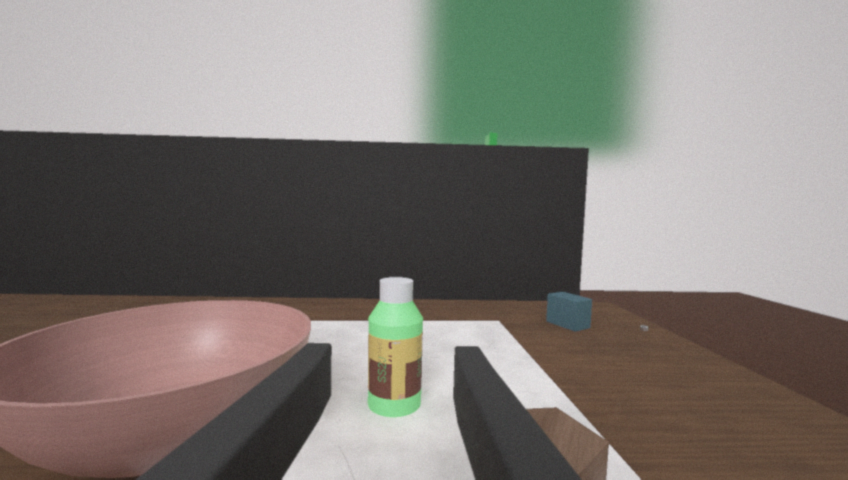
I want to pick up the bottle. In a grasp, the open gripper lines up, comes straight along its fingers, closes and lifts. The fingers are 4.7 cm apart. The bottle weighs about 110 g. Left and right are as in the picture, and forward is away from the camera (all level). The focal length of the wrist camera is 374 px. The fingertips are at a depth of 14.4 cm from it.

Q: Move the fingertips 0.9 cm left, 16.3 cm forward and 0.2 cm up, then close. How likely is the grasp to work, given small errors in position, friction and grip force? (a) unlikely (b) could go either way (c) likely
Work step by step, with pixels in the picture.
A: Open fingertips: (370, 280) and (427, 281)
Their height above the table: 11.1 cm
Way in: clear.
The fingers overlap it by 0.2 cm from their tips.
They only catch its edge, so the first finger pushes it aside.
Answer: a

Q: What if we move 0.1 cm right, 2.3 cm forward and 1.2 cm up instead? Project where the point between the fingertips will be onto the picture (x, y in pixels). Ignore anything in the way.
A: (400, 322)

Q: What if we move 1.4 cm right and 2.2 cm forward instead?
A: (427, 350)
